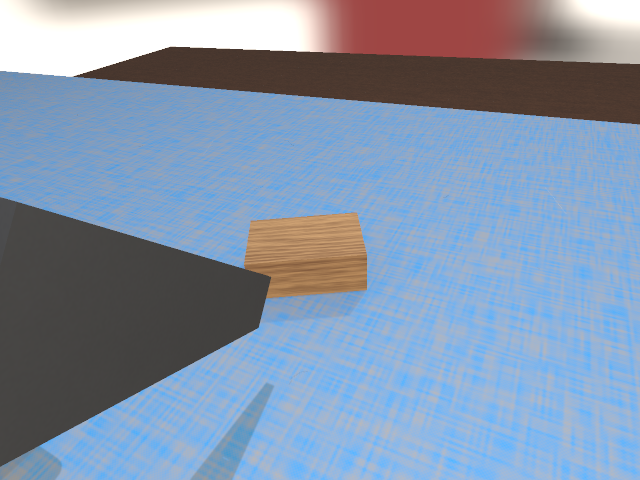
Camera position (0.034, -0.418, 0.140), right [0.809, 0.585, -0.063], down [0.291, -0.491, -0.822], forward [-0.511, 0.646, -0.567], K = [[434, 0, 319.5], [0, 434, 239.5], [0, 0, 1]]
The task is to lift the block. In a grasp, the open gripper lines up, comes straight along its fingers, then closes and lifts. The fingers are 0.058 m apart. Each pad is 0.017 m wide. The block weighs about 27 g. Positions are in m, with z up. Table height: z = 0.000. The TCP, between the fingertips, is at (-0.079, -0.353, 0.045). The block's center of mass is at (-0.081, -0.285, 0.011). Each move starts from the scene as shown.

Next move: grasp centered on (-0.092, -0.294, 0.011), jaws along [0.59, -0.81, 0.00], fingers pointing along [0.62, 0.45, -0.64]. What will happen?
It's held firmly, and lifts cleanly.

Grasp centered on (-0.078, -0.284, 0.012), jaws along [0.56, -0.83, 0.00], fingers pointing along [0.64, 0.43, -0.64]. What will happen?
It's held firmly, and lifts cleanly.

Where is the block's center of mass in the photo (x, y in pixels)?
(306, 253)

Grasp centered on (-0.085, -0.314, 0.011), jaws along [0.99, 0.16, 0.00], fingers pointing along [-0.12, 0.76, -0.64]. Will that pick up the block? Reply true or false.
false

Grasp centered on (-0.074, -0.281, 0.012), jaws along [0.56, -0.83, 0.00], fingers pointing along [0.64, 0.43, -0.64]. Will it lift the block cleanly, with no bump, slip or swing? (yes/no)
yes

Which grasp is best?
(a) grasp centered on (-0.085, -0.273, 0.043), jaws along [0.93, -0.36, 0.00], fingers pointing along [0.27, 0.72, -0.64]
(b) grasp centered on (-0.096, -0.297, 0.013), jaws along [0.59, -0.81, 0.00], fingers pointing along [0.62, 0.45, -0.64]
(b)

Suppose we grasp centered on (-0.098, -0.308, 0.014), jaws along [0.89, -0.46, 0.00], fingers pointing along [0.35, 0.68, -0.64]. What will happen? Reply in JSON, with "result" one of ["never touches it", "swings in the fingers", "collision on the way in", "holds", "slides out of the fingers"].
{"result": "slides out of the fingers"}

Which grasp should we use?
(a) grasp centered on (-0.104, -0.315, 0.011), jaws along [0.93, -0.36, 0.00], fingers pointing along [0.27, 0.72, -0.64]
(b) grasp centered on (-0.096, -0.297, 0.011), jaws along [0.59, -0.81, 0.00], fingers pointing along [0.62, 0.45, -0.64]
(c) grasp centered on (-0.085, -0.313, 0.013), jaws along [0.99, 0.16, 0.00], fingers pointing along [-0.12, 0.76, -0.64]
(b)
